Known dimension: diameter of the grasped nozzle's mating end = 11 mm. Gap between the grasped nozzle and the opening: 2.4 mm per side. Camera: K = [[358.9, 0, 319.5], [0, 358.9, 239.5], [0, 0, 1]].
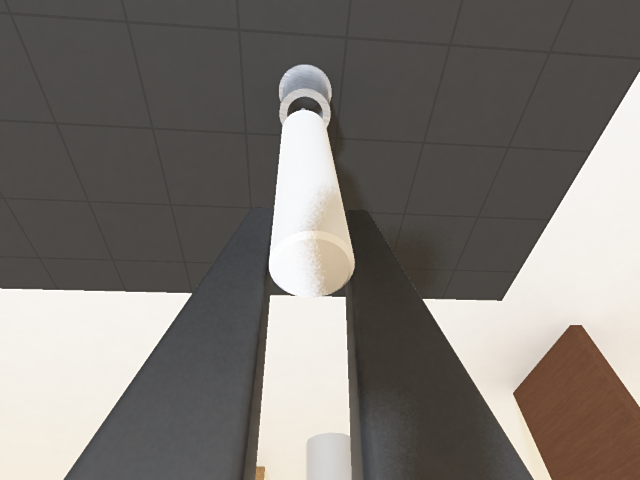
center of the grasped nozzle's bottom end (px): (303, 110)
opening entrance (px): (305, 114)
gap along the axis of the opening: 4 mm
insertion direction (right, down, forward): [-0.03, -0.64, 0.76]
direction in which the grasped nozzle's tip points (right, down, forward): [-0.05, -0.57, 0.82]
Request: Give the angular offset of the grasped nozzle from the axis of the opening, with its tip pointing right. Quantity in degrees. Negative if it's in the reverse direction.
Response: -1
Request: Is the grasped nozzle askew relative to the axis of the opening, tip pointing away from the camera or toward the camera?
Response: away
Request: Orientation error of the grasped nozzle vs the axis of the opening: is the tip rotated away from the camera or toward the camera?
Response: away
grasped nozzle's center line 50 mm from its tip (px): (305, 155)
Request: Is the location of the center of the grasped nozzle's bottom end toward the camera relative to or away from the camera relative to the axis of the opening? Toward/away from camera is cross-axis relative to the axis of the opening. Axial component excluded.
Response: toward
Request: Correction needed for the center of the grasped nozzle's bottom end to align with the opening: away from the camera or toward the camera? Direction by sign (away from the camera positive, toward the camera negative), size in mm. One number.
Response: 3
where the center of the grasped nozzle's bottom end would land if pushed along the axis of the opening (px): (303, 107)
